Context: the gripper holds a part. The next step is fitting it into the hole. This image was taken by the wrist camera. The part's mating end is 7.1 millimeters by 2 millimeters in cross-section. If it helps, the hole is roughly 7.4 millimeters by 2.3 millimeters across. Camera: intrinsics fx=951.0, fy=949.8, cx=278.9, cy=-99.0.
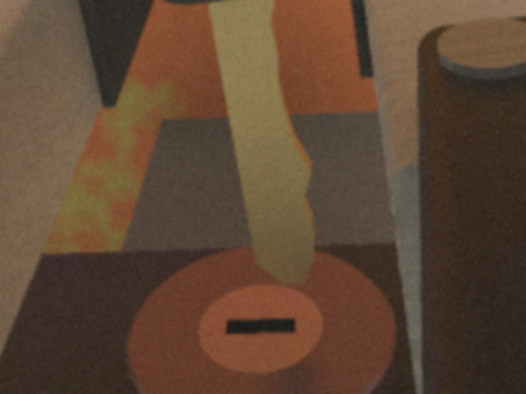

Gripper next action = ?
Swing the part's tail end 5 deg right and 2 deg farther from the camera, pivoting on its tip. Move the part 4.0 mm left. Then push it straight in.
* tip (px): (294, 277)
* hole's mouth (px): (260, 326)
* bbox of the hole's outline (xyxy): [224, 318, 295, 335]
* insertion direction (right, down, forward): [0.06, 0.96, 0.27]
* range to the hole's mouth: 11.0 cm
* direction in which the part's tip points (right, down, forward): [0.14, 0.94, 0.31]
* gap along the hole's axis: 5.5 mm
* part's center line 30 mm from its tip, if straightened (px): (277, 10)
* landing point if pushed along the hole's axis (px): (297, 321)
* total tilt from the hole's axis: 5 deg
